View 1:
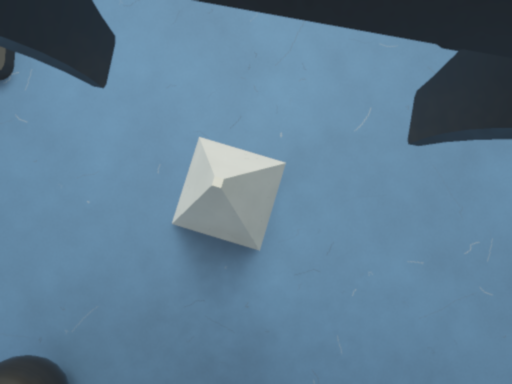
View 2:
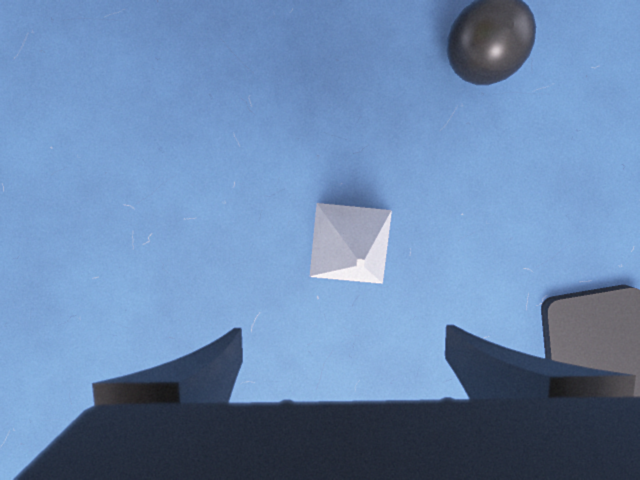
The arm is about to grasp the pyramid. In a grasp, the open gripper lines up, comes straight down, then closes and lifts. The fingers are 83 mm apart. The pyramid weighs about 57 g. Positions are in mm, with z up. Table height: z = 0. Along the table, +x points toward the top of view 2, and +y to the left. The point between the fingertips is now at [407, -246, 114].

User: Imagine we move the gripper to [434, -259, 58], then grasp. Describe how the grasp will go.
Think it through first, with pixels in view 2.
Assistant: Open fingertips: [285, 254] and [437, 252]
Their height above the table: 58 mm
Way in: clear.
The fingers overlap it by 7 mm from their tips.
Width at the pads: 9 mm
Once gripped, the pads press on it about 20° from head-on.
Weight: about 57 g
Center of mass: [352, 248], 1 mm horizontally from the middle of where it's gripped
The pads can hold that.
Answer: It's held firmly, and lifts cleanly.

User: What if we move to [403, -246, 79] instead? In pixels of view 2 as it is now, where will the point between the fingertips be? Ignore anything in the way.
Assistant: [339, 322]

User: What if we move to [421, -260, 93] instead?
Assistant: [370, 294]

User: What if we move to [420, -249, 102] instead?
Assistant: [348, 303]

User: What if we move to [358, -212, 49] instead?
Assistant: [278, 376]
